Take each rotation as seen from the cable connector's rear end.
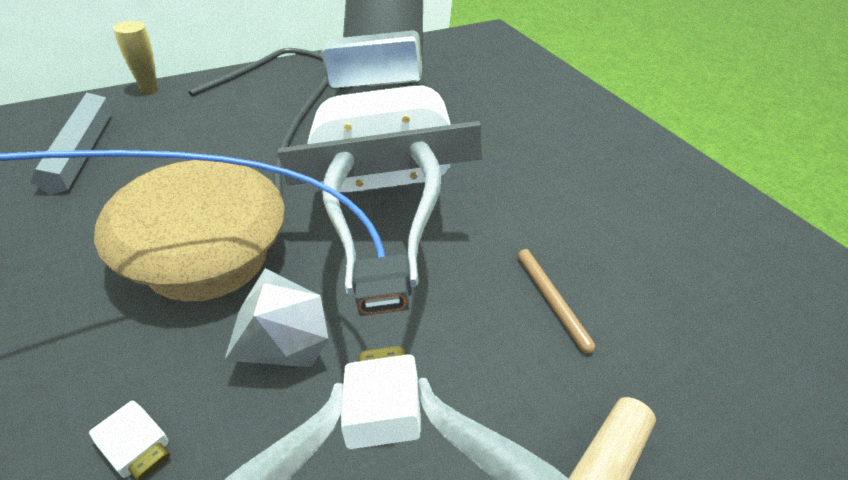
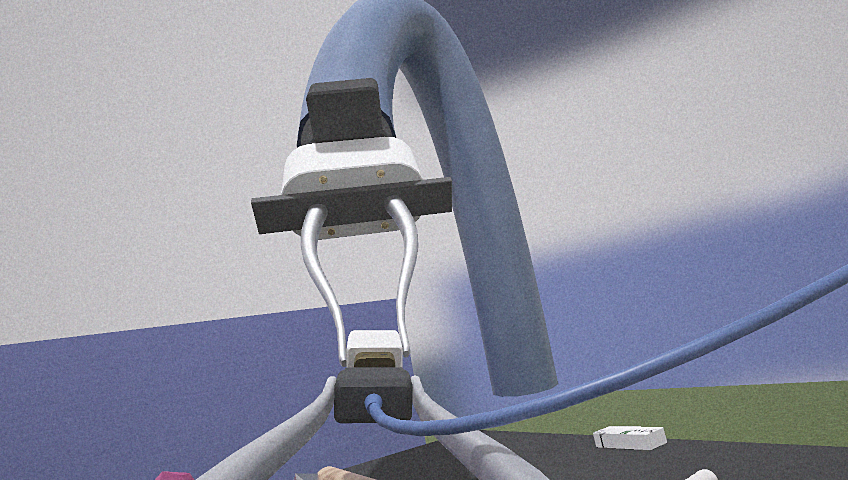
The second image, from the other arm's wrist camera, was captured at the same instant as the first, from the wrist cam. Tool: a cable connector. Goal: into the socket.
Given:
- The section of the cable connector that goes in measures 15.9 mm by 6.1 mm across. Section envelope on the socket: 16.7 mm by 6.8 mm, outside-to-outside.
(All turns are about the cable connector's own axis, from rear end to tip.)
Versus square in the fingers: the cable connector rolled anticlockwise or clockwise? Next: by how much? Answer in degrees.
Anticlockwise, 8 deg
